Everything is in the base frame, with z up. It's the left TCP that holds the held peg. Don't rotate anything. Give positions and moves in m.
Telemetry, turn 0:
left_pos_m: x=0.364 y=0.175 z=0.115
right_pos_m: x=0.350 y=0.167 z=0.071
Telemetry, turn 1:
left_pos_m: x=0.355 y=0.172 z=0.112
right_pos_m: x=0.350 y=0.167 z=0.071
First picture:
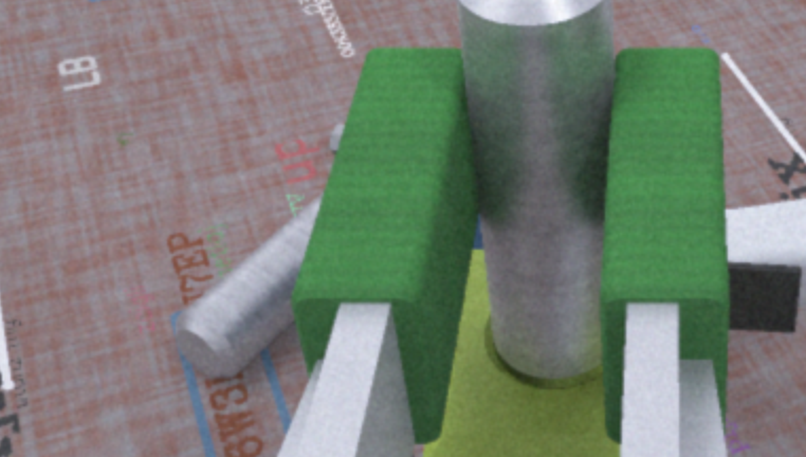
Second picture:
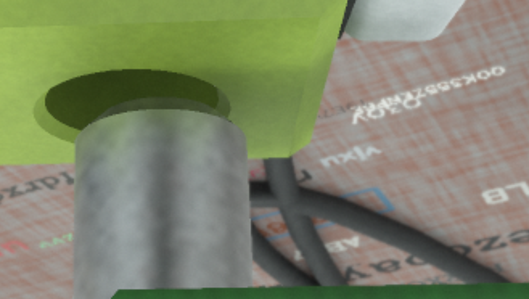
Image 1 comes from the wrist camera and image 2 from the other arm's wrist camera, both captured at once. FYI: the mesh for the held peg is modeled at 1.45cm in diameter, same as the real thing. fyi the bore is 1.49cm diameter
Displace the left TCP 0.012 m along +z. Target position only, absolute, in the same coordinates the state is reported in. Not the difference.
x=0.355 y=0.172 z=0.124
